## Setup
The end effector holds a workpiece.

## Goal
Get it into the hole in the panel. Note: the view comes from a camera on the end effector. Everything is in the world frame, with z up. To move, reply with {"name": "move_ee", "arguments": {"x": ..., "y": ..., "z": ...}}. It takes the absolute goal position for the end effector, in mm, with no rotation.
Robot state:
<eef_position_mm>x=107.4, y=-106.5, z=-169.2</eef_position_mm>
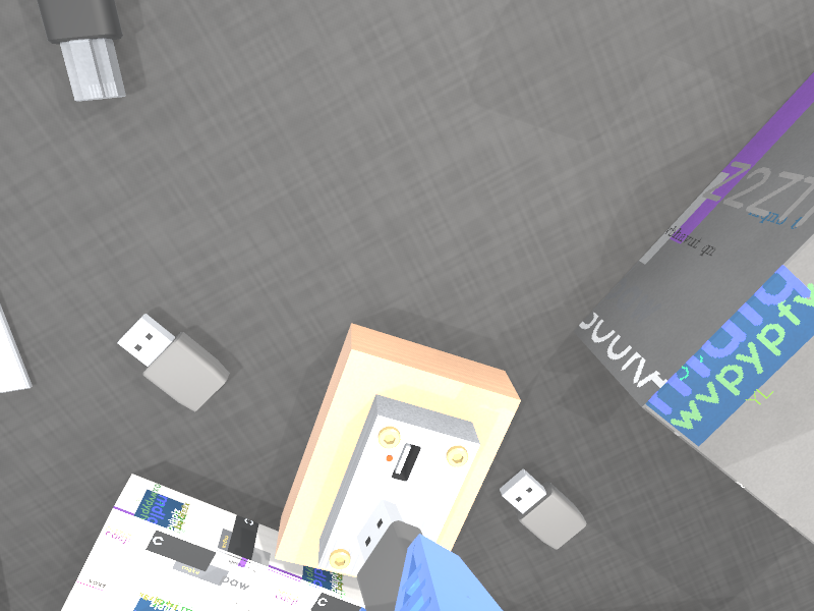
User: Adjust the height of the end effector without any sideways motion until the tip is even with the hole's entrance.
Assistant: {"name": "move_ee", "arguments": {"x": 107.4, "y": -106.5, "z": -201.3}}
